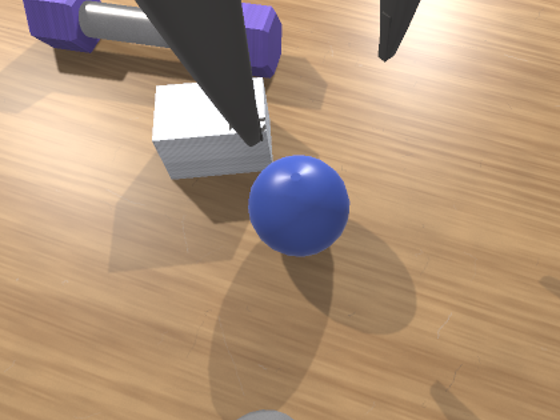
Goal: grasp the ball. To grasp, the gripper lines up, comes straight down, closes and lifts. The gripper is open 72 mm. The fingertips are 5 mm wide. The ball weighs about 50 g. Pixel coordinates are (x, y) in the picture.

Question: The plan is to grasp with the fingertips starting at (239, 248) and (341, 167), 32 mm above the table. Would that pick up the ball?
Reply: Yes.
